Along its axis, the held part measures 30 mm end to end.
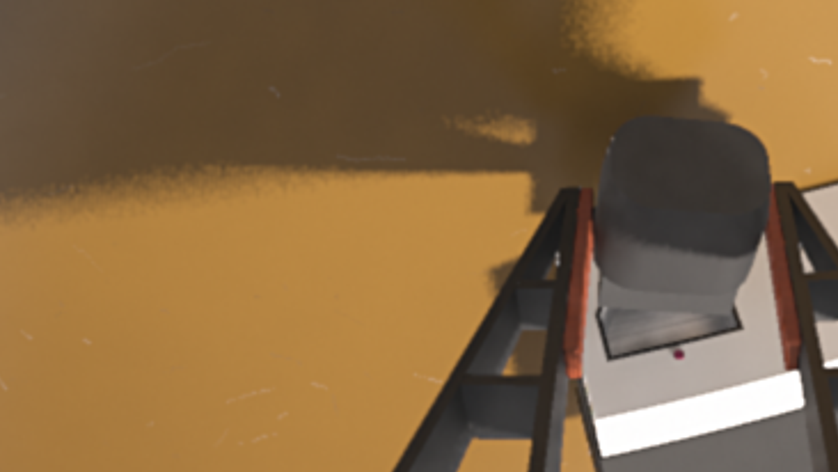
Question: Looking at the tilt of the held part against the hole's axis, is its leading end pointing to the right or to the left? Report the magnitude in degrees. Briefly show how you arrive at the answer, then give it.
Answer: Leading end at (663, 278)
30 mm back along its center line: (691, 163)
If it were straight, that would be at (657, 167)
The difference has a component of 34.8 px to the right
At about 6.77 px/mm, that's 34.8 / 6.77 = 5.1 mm
Its tail end leans asin(5.1 / 30) = 10° that way, so its leading end points to the left
Answer: Left, 10 deg
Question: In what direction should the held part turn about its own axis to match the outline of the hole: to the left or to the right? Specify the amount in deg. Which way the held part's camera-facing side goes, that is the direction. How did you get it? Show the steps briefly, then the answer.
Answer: Across its leading end, its midline runs from (598, 273) to (727, 282)
Matched to the hole, that would run from (599, 286) to (724, 270)
So it's rolled about 14° to the left
Answer: Right, 14 deg
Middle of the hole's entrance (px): (664, 308)
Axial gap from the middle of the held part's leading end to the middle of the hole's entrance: 9.7 mm
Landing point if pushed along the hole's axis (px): (664, 308)
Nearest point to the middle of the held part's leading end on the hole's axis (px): (662, 278)
